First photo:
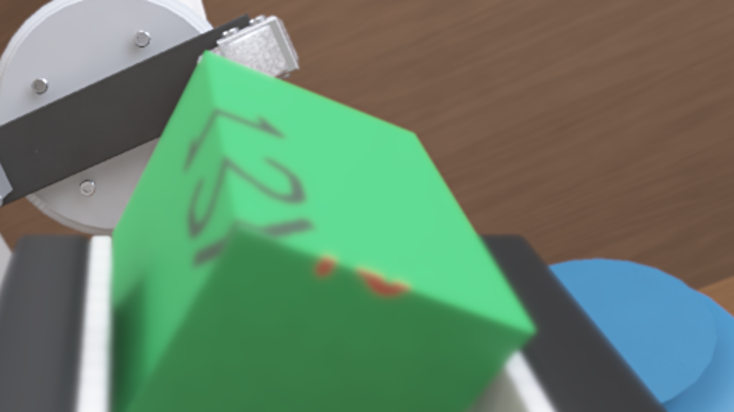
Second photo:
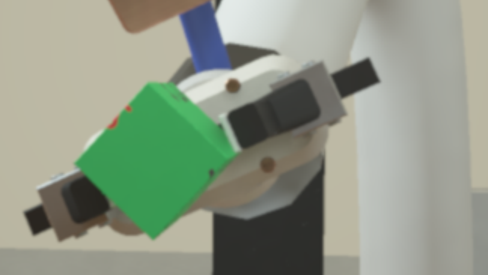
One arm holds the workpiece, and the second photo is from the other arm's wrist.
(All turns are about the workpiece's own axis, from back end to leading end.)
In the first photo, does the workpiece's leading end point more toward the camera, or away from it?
away

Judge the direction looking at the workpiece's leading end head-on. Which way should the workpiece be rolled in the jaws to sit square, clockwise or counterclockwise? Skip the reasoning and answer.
clockwise

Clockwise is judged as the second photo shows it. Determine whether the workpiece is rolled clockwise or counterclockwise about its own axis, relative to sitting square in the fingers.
counterclockwise
